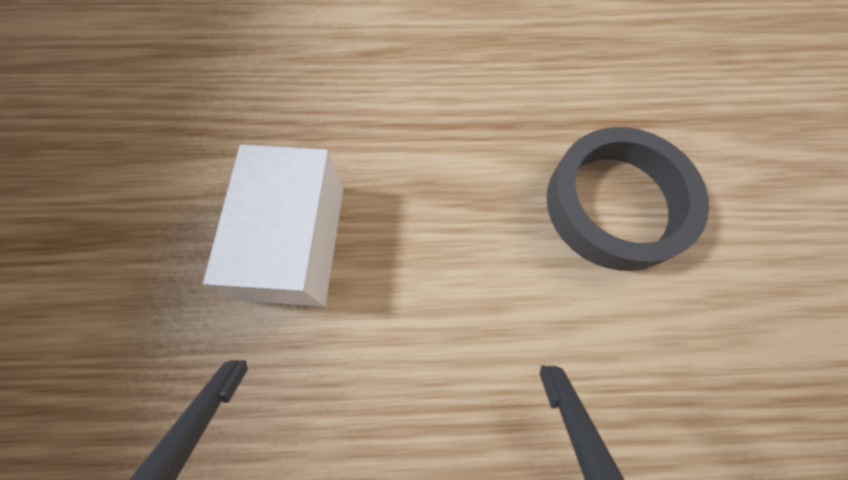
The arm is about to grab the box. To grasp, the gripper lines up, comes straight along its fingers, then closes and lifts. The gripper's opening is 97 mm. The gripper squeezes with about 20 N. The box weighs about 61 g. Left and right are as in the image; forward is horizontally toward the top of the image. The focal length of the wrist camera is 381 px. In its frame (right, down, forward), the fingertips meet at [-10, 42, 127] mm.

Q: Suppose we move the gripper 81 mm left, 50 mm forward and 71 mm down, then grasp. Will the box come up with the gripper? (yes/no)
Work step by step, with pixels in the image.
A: Open fingertips: [172, 273] and [347, 275]
Their height above the table: 50 mm
Way in: clear.
The fingers overlap it by 3 mm from their tips.
Width at the pads: 54 mm
Once gripped, the pads press on it head-on.
Weight: about 61 g
Center of mass: [284, 228]
The pads can hold that.
Answer: yes
